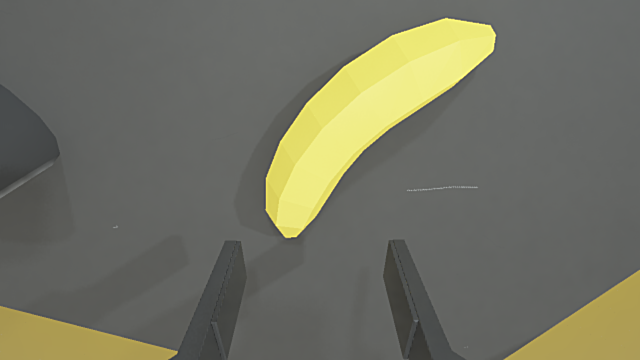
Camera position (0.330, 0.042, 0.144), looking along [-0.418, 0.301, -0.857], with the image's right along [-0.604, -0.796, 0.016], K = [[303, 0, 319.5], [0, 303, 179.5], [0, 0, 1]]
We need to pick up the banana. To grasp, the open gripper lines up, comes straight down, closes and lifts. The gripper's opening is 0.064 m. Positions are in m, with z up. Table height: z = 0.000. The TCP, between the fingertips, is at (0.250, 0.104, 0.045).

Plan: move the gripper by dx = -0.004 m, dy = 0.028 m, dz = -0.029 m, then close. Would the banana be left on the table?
Yes

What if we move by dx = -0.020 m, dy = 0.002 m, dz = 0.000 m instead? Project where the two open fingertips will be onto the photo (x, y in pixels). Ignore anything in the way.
(270, 285) and (403, 284)

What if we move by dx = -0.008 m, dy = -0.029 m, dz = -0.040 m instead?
(306, 191) and (423, 190)

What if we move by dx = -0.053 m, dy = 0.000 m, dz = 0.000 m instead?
(315, 316) and (437, 315)

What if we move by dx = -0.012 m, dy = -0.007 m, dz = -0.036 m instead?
(281, 218) and (394, 218)

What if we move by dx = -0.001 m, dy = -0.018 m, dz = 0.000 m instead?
(275, 242) and (421, 241)

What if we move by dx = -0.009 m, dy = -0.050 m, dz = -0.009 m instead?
(345, 205) and (489, 204)

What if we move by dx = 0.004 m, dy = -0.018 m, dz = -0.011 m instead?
(271, 218) and (409, 217)
